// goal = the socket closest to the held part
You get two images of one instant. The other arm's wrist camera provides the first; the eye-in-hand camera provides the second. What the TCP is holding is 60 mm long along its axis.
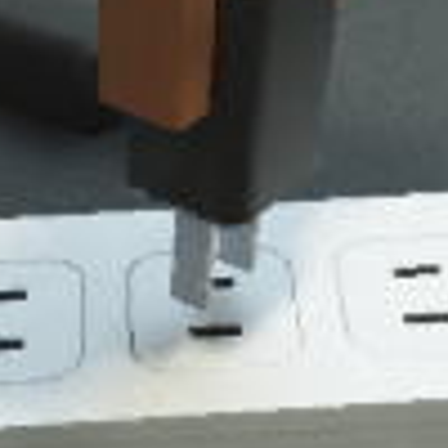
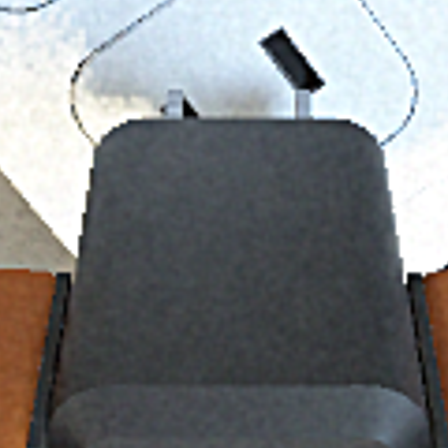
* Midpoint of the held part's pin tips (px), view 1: x=212, y=284
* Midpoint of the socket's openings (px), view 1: x=212, y=307
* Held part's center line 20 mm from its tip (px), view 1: x=221, y=173
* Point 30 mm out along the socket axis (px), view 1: x=206, y=138
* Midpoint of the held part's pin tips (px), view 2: x=238, y=116
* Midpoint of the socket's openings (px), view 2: x=242, y=97
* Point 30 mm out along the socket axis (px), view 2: x=227, y=232
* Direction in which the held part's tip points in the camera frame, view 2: [0.00, -0.38, 0.92]
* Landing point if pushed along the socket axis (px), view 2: x=240, y=99
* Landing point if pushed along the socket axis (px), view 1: x=213, y=308

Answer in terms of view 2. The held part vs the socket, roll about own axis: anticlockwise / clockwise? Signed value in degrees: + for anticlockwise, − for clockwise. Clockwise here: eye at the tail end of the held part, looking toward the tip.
-37

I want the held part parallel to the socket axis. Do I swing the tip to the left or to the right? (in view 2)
Right

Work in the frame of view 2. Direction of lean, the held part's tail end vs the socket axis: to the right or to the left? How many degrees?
Right, 3°

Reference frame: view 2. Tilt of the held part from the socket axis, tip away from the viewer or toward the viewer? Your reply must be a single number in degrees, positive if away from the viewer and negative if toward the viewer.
-5

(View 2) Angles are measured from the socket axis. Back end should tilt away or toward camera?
toward
